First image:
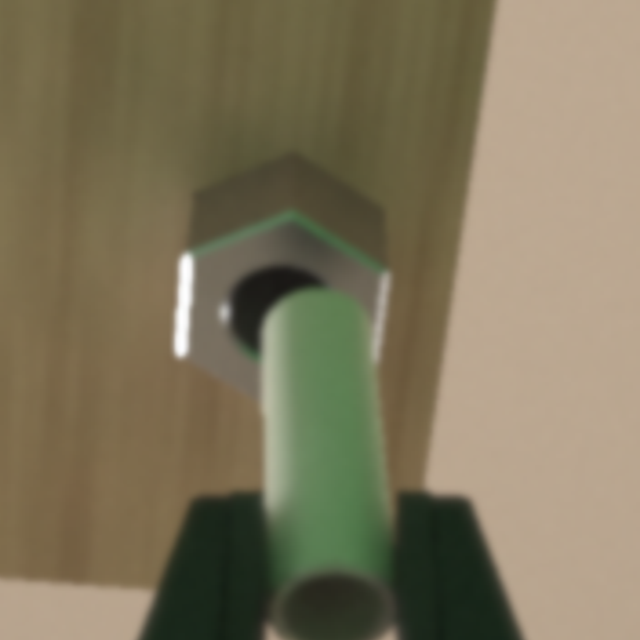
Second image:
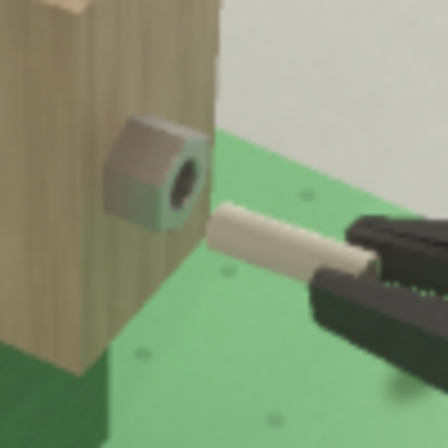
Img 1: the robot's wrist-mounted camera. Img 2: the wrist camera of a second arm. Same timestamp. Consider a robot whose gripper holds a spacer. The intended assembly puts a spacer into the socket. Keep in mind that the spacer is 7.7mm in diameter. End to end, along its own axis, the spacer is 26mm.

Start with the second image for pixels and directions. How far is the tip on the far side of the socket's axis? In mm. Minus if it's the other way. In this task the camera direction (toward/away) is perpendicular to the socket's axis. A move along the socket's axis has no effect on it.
1

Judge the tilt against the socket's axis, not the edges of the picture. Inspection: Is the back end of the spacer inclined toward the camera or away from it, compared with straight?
The back end is inclined 5.2° toward the camera.

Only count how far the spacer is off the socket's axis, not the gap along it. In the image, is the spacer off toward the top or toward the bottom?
Bottom

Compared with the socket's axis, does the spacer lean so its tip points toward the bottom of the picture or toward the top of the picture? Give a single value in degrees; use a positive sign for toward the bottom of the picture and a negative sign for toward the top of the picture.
1.8

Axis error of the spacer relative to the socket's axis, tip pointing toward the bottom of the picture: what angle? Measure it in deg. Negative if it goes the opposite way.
1.8
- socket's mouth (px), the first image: (281, 315)
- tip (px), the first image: (318, 333)
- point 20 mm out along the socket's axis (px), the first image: (275, 479)
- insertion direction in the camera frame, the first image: [0.00, -0.41, 0.91]
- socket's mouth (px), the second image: (184, 184)
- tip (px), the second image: (218, 226)
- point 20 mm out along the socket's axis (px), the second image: (299, 228)
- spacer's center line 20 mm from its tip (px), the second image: (332, 266)
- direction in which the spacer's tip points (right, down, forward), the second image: [-0.83, -0.31, 0.46]
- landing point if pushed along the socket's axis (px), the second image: (176, 210)
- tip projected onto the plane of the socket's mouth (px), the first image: (318, 279)

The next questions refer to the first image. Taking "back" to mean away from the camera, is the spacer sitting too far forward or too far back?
too far forward

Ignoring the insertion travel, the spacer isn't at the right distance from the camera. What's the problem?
It's too close to the camera.

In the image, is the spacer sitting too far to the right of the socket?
Yes

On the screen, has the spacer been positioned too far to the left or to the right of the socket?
It has been positioned too far to the right.
